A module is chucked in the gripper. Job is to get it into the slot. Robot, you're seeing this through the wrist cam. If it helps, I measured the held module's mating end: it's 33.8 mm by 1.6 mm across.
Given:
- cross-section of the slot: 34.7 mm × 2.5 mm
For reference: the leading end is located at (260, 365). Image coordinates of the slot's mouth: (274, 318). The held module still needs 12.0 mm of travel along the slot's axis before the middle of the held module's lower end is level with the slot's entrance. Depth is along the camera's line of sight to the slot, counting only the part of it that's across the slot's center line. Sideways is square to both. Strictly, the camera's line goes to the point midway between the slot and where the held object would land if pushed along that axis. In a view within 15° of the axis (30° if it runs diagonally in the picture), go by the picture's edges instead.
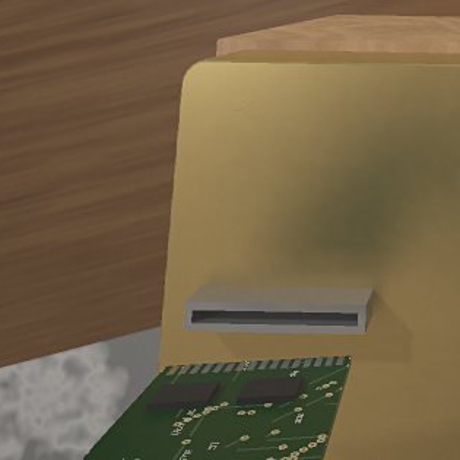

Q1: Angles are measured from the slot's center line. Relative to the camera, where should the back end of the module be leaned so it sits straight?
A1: Away from the camera
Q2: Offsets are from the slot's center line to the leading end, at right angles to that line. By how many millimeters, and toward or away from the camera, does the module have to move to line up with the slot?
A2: 0.9 mm toward the camera.
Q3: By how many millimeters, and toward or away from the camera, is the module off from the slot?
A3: 0.9 mm away from the camera.
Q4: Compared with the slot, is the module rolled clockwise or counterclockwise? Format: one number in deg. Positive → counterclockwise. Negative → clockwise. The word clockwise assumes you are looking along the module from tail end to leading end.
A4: 1
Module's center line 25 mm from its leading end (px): (214, 441)
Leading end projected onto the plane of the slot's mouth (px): (282, 329)
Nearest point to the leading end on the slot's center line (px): (251, 352)
